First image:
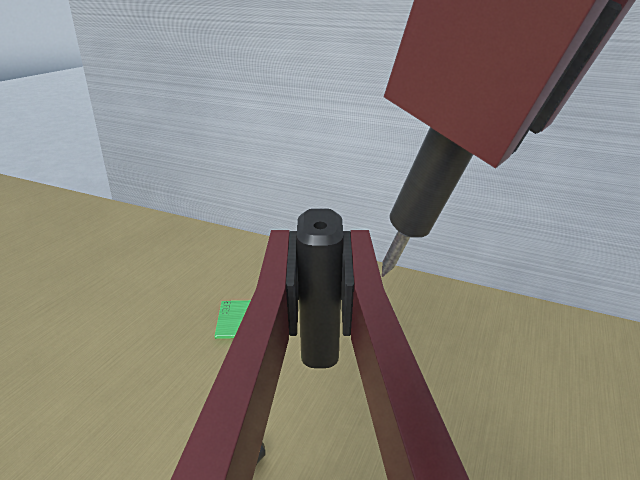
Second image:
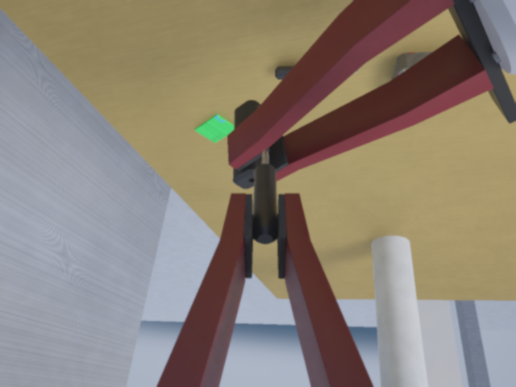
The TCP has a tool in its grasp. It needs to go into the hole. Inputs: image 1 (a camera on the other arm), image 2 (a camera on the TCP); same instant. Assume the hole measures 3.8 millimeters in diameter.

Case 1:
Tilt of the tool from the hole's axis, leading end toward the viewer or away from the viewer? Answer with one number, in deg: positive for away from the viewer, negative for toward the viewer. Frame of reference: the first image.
8
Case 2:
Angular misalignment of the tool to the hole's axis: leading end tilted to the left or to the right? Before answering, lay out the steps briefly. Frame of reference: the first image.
Leading end at (382, 276)
30 mm back along its center line: (431, 181)
If it were straight, that would be at (393, 164)
The difference has a component of 36.3 px to the right
At about 5.03 px/mm, that's 36.3 / 5.03 = 7.2 mm
Its back end leans asin(7.2 / 30) = 14° that way, so its leading end points to the left
Answer: Left
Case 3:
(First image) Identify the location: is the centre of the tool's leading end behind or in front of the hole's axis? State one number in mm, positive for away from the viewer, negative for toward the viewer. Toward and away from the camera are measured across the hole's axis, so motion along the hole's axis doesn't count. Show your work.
The first image: leading end at (382, 276), hole at (320, 225)
The second image: leading end at (265, 148), hole at (251, 180)
Let g be the gap along the axis, d the offset away from the first image's camera, and s the offset to the right in the first image
s ≈ 16.7 mm
In the first image it looks -12.3 mm out along the axis: 0.82 g + 0.57 d - 0.04 s = -12.3
In the second image it looks 6.4 mm across the axis (right is positive): -0.8 d - 0.6 s = 6.4
Solving: g = 0.1 mm, d = -20.5 mm
Answer: -20.5
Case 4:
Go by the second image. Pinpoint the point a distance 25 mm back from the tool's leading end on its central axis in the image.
(265, 181)
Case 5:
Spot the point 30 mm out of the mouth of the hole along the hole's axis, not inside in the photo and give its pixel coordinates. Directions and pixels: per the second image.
(252, 230)
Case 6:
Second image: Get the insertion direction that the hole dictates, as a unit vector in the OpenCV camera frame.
[-0.02, -0.83, 0.56]
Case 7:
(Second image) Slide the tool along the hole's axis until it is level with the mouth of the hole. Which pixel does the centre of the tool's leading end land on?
(265, 148)
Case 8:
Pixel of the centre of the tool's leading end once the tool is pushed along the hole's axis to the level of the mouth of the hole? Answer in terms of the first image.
(382, 276)
